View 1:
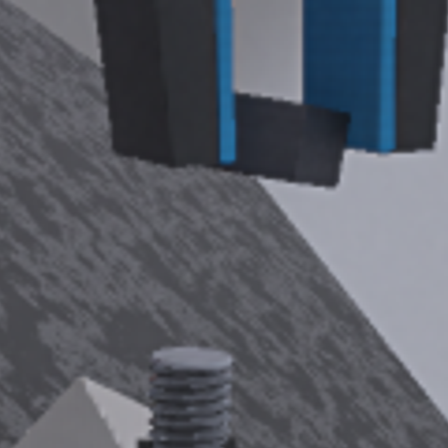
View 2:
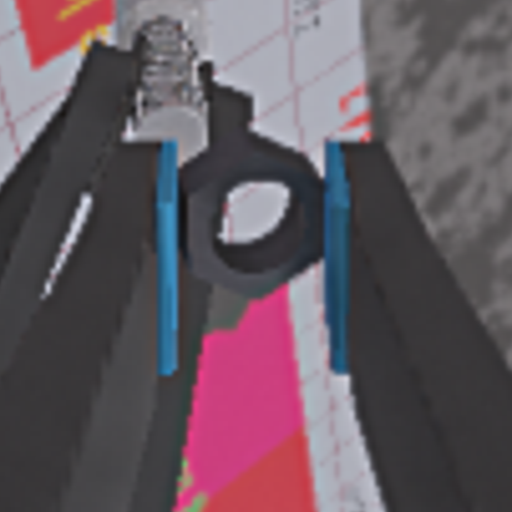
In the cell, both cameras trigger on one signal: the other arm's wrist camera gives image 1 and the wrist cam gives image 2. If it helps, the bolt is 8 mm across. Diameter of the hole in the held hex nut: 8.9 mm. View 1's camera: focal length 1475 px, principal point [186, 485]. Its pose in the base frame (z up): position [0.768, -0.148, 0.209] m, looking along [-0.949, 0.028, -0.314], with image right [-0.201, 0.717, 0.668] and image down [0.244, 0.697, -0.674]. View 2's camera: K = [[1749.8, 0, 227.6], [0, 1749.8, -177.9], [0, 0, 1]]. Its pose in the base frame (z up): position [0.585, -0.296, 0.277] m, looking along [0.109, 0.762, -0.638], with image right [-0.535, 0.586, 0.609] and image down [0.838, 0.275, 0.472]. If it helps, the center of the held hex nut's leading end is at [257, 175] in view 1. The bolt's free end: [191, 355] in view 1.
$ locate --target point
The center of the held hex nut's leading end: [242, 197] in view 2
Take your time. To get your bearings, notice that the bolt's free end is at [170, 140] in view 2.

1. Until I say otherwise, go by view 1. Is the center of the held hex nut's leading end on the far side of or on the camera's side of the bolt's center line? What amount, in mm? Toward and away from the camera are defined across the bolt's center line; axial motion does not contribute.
far side, 3.0 mm
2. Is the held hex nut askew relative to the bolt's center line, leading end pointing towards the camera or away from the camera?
towards
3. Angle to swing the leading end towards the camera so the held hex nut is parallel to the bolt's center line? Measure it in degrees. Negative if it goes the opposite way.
-3
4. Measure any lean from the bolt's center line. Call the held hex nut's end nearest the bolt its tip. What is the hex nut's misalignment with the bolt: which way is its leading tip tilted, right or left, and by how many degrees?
Left, 8 degrees
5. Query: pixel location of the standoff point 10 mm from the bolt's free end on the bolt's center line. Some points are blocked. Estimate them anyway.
[195, 247]
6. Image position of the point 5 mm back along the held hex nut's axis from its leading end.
[267, 120]
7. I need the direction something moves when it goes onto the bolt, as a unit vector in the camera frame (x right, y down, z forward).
[-0.03, 0.96, 0.28]
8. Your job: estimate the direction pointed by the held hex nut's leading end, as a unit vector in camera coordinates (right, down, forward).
[-0.17, 0.96, 0.23]
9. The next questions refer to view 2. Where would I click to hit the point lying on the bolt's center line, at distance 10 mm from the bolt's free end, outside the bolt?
[174, 178]
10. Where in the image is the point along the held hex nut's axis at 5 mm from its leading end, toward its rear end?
[253, 219]
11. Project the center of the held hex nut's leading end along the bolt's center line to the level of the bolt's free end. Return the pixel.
[230, 132]
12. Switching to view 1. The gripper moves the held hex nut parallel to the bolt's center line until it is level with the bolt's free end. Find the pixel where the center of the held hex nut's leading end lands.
[249, 351]
